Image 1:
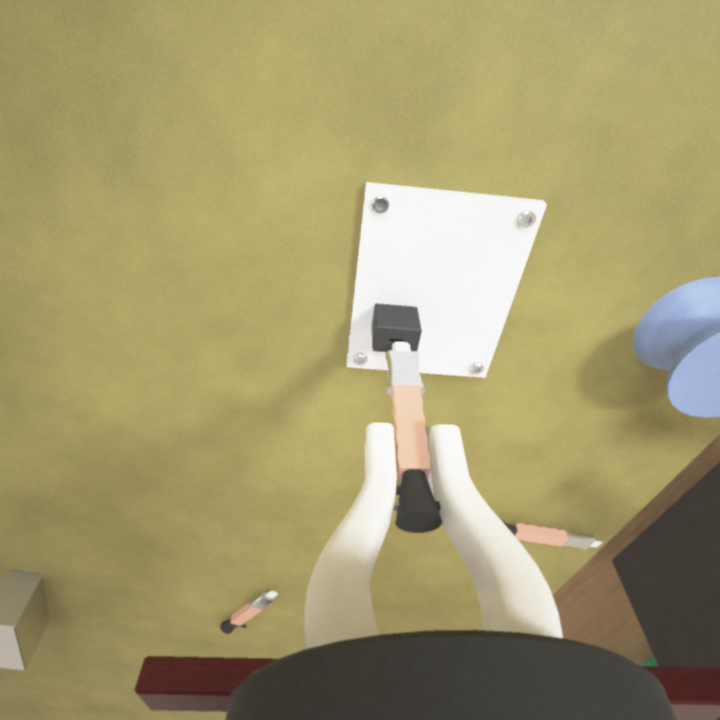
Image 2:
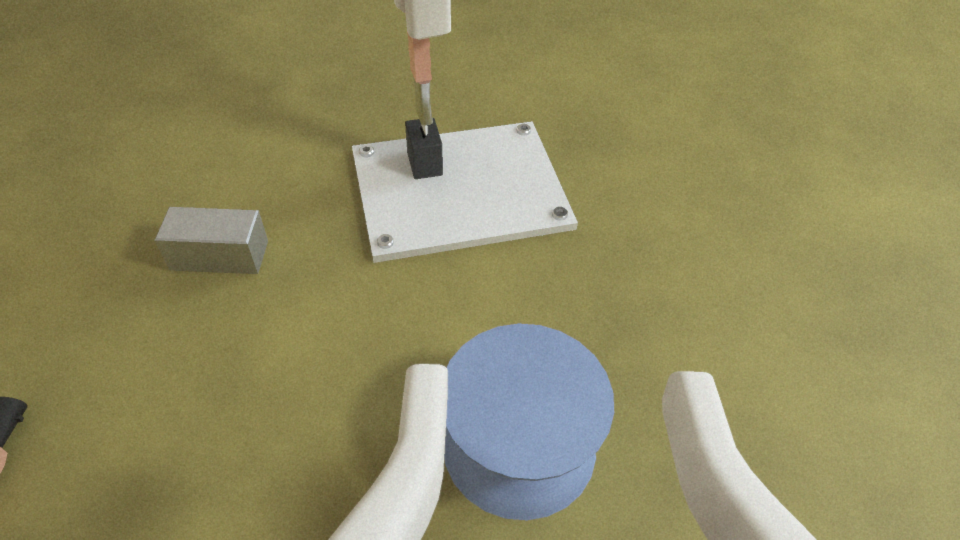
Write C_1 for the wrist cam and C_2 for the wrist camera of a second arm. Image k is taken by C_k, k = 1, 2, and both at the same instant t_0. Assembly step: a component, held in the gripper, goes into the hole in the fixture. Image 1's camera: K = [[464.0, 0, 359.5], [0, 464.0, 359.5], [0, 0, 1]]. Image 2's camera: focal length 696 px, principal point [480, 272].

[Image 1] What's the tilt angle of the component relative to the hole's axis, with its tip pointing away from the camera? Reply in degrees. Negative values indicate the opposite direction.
-1
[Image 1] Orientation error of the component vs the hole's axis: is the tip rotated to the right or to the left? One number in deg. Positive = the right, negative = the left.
1
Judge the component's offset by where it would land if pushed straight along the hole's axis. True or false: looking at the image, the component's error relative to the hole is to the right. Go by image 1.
True
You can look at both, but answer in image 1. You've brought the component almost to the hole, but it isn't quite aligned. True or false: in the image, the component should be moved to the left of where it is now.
True
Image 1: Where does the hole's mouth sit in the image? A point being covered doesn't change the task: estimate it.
[396, 341]
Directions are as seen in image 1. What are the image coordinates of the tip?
[401, 343]
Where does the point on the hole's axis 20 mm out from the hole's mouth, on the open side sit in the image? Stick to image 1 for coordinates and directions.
[400, 375]
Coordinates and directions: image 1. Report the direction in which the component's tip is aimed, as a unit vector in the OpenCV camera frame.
[0.01, -0.64, 0.77]
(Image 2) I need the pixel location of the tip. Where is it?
[425, 130]
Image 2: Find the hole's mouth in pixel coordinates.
[423, 132]
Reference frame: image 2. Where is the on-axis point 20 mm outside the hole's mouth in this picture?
[421, 89]
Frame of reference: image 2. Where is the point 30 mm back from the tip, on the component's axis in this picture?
[420, 63]
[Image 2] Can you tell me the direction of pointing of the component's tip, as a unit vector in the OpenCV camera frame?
[0.00, 0.64, 0.77]
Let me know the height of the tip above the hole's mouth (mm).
1.7 mm
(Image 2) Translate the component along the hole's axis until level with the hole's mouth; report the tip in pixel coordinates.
[425, 134]
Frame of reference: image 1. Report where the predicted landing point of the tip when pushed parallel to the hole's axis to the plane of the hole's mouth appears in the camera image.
[400, 340]
